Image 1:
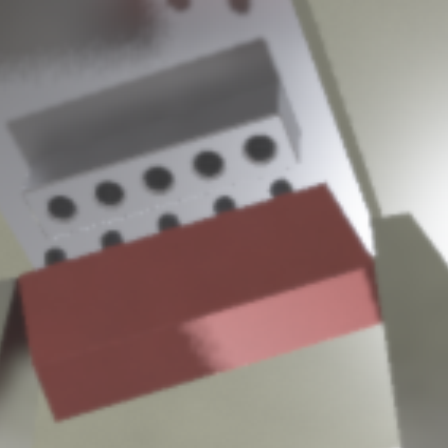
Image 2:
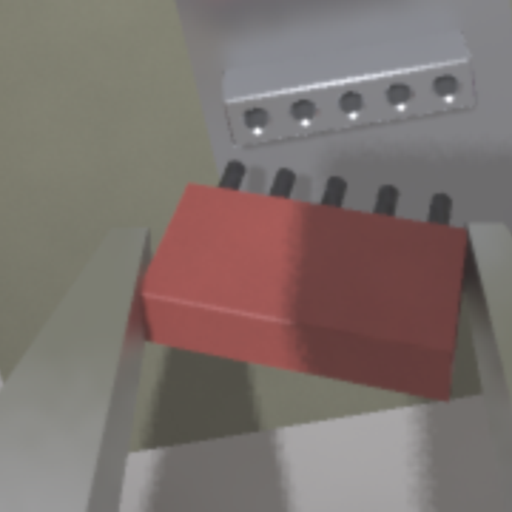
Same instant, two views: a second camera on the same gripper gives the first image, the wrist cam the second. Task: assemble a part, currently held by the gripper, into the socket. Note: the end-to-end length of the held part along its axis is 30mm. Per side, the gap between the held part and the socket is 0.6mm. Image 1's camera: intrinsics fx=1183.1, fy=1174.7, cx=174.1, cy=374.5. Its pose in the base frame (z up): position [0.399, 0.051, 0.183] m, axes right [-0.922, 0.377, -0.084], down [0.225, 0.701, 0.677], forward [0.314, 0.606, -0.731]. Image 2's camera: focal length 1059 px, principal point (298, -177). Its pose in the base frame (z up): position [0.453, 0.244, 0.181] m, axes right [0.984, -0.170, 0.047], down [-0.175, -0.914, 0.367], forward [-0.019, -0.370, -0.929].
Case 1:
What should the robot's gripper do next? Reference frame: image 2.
Tilt the part's back end 16.6° to the right, pivoting on its leading end. Twist it 9.1° anticlockwise, as seen from its back end. Move the part 0.4 cm to the right and 0.2 cm nearer to the camera. Then guide it straight in.
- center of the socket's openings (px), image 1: (157, 180)
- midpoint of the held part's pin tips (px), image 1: (167, 223)
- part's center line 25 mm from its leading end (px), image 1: (205, 323)
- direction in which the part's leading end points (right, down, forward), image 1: [-0.18, -0.58, 0.79]
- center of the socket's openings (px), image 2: (351, 104)
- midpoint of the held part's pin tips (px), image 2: (337, 184)
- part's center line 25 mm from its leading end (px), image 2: (298, 317)
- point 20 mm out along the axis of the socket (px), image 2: (363, 187)
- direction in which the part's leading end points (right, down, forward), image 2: [0.24, -0.40, 0.88]
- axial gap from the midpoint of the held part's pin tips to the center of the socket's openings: 1.6 cm
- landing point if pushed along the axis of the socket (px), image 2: (329, 119)
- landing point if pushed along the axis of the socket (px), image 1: (177, 160)
